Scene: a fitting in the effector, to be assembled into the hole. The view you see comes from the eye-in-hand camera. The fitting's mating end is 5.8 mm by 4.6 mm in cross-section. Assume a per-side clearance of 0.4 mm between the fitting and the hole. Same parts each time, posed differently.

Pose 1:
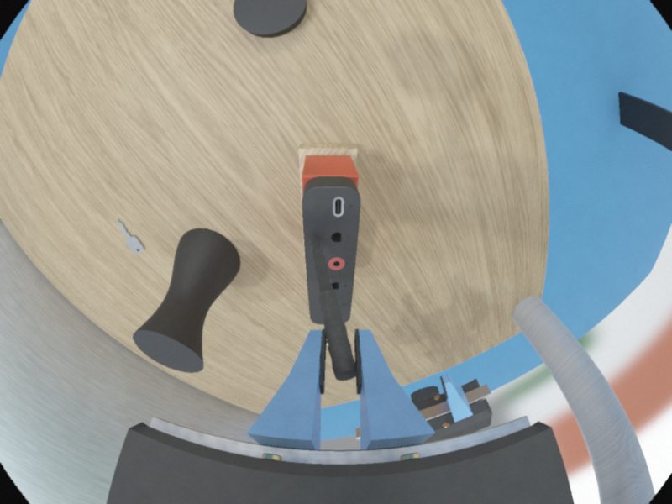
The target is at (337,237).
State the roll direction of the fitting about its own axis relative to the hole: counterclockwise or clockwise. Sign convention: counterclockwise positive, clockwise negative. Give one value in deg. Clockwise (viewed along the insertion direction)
+8

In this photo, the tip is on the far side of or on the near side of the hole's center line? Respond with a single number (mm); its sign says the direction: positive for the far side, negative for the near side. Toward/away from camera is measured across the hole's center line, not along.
+0.7

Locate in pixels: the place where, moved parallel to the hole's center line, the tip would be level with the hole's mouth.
(315,239)

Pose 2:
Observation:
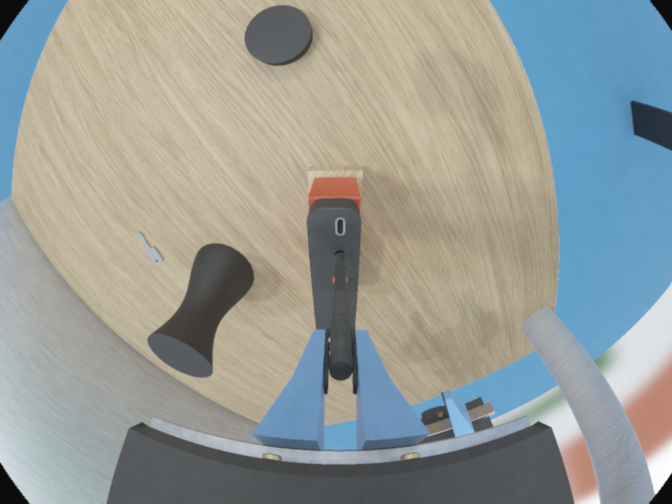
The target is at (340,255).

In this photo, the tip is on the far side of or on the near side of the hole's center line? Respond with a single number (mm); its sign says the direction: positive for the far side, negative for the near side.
0.0

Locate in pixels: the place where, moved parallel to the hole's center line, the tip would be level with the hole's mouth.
(340,255)
